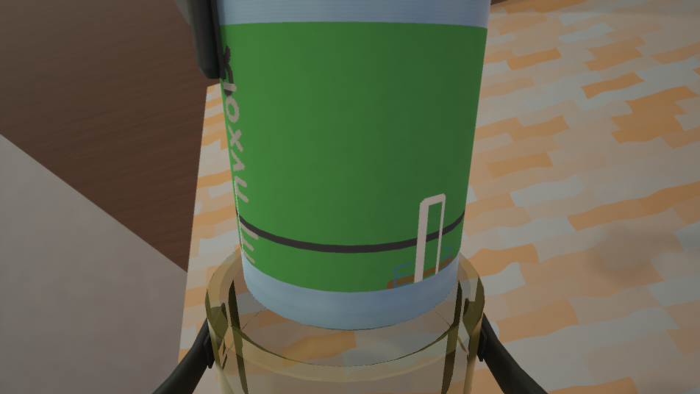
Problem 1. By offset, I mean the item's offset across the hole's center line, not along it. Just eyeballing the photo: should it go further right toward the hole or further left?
It should go further left.
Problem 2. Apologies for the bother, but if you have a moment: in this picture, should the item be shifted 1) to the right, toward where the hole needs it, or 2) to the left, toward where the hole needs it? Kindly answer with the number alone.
2
